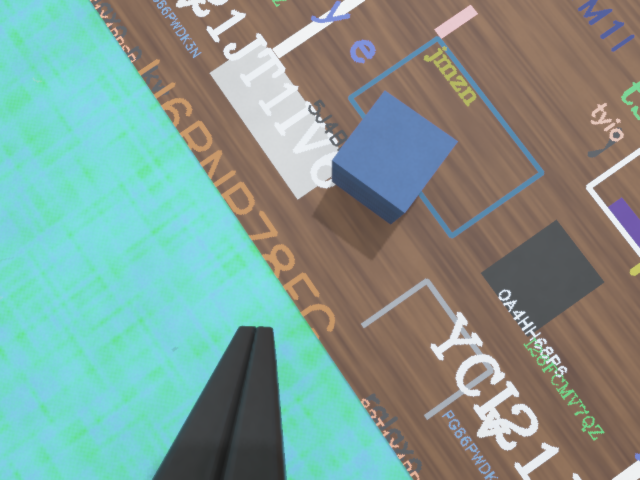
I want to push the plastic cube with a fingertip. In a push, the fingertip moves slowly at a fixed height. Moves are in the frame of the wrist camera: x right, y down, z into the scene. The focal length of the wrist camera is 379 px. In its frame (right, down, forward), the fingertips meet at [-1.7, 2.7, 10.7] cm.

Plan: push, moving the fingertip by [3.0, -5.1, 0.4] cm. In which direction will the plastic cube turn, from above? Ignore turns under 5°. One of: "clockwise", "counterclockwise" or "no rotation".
clockwise
